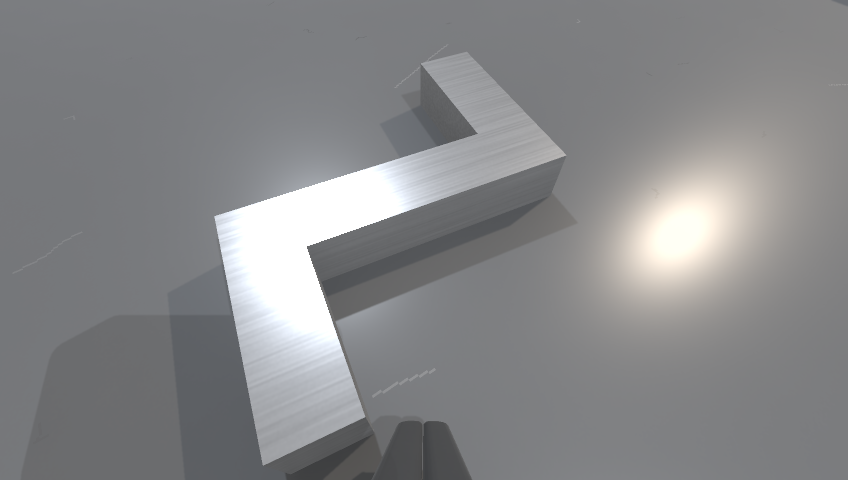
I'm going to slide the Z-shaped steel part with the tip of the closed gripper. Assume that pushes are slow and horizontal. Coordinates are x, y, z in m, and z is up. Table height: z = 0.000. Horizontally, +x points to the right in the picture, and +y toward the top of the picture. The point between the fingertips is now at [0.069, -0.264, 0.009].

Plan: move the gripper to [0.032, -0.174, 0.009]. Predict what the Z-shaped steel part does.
It slides, and turns clockwise by about 40° (seen from above).

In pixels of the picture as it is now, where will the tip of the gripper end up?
[316, 151]

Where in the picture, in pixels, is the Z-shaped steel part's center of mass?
[402, 204]

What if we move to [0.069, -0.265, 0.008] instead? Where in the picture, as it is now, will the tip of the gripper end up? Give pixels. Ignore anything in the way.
[422, 441]

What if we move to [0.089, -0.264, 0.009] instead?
[516, 433]
